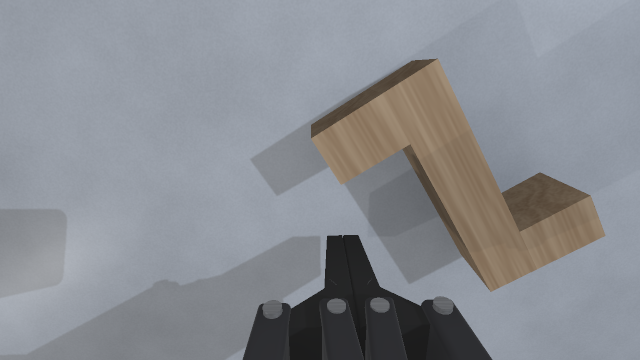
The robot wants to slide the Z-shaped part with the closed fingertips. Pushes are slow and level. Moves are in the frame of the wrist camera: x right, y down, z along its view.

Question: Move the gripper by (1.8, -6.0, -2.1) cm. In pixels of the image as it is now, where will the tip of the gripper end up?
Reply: (407, 72)

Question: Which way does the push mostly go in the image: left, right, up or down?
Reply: up

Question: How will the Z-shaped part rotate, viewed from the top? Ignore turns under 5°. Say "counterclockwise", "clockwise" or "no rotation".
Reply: clockwise

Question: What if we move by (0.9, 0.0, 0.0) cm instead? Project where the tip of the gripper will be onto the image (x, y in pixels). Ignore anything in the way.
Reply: (367, 257)

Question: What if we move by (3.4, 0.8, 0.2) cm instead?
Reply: (434, 279)
